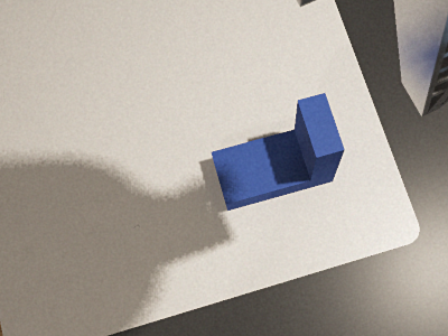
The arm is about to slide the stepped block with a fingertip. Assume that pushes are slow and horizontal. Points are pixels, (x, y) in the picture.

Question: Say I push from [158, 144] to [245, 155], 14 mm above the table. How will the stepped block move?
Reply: It slides along with almost no turn.
